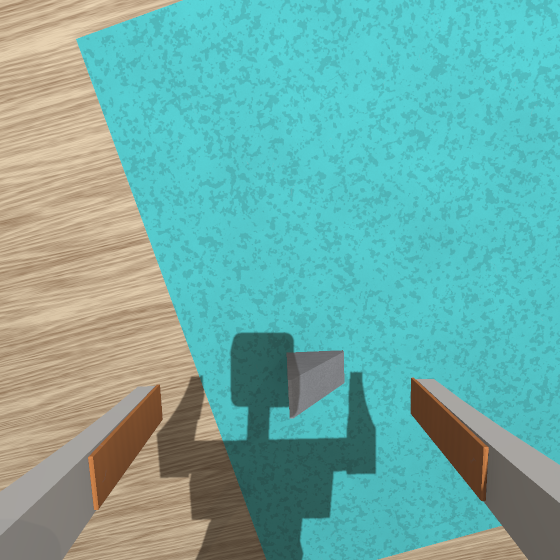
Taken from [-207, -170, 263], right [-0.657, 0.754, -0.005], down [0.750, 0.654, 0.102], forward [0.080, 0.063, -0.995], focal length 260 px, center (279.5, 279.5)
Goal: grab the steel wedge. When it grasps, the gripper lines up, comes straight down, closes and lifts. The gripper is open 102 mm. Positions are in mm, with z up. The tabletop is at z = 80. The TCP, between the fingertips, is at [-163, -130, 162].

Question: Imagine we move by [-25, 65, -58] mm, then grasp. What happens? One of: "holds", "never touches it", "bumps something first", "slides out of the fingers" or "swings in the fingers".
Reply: bumps something first

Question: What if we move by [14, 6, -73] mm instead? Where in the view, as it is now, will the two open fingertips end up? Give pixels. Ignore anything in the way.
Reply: [204, 361] and [351, 358]

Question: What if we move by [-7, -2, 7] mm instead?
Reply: [160, 396] and [428, 389]

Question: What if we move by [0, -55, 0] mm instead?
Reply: [53, 315] and [309, 308]
